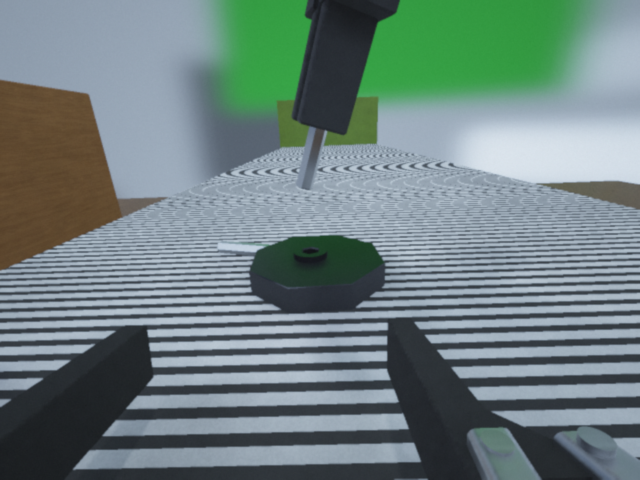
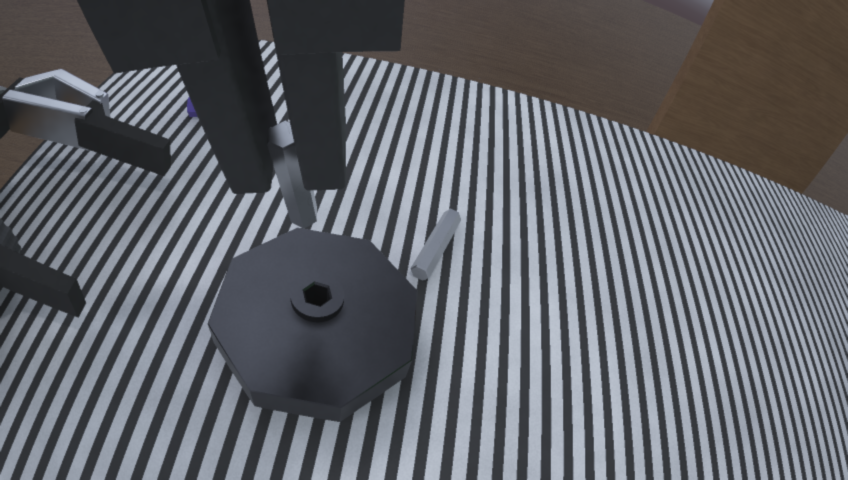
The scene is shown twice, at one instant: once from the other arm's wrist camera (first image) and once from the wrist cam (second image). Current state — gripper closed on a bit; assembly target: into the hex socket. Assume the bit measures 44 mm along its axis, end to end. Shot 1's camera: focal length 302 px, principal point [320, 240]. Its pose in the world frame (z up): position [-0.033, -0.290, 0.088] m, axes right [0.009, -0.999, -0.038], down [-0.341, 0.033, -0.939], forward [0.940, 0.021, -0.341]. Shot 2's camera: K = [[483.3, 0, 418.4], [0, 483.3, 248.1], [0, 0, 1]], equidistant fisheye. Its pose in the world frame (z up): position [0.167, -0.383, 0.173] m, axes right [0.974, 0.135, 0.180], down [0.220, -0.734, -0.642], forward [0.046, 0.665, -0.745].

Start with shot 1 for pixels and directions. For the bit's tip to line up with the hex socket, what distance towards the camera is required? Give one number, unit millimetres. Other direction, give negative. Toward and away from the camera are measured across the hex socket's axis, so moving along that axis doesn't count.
-5.5
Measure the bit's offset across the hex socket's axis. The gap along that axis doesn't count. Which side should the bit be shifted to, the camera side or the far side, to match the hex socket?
The far side, 5.5 mm.
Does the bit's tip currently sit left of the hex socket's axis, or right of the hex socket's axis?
Left
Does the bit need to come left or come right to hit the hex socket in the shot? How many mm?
Right, 1.7 mm
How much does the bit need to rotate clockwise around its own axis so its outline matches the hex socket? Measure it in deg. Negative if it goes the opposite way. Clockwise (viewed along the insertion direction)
-12
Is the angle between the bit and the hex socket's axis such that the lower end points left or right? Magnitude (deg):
Left, 17 deg
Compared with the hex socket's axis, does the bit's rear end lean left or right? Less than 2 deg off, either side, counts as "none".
Right
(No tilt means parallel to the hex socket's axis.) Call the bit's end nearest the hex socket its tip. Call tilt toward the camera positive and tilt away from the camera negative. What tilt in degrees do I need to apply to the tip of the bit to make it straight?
+4°
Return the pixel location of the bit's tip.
[304, 187]
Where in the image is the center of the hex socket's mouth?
[310, 250]
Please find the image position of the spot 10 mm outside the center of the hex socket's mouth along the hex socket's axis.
[309, 235]
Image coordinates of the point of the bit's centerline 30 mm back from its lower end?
[317, 132]
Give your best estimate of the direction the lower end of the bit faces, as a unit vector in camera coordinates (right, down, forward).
[-0.26, 0.89, 0.38]
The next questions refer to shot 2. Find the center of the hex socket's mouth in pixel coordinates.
[317, 293]
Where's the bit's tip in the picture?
[304, 216]
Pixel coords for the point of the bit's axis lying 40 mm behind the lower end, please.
[286, 142]
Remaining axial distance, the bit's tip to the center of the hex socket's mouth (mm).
40.1 mm
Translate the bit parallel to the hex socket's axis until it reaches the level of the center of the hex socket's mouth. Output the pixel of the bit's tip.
[304, 287]
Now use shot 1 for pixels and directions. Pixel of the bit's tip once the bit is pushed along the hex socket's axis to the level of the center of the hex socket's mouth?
[307, 253]
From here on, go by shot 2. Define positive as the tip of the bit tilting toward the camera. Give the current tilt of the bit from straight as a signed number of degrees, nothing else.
-16
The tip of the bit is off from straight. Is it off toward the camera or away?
away
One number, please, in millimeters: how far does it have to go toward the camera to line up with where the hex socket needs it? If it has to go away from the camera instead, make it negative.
+2.7 mm
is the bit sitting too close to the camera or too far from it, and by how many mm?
too far from the camera, 2.7 mm
